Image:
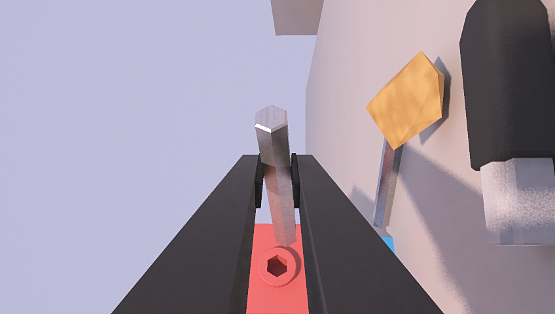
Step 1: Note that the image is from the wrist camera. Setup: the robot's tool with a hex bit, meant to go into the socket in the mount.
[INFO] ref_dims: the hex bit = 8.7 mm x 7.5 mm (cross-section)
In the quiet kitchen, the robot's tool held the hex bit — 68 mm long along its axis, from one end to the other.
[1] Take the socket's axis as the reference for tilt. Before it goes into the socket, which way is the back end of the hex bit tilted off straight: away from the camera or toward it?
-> The back end is tilted 4° away from the camera.
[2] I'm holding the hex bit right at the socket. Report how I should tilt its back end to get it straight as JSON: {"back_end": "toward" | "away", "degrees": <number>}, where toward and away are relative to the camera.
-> {"back_end": "toward", "degrees": 4}
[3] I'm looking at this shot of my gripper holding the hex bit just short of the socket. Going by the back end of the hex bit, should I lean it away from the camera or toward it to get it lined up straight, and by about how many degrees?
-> Toward the camera, 4°
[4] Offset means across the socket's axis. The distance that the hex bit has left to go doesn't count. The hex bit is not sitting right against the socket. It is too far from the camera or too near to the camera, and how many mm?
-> Too far from the camera, by 3.3 mm.
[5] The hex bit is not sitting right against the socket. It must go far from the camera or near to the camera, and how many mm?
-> Near to the camera, by 3.3 mm.
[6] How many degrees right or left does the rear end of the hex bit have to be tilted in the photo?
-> 2° right.
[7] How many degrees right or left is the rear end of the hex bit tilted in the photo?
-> 2° left.
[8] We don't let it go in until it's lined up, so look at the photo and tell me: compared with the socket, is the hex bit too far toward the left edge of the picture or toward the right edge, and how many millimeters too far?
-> Toward the right edge, 4.3 mm
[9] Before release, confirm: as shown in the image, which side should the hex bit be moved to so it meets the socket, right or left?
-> Left
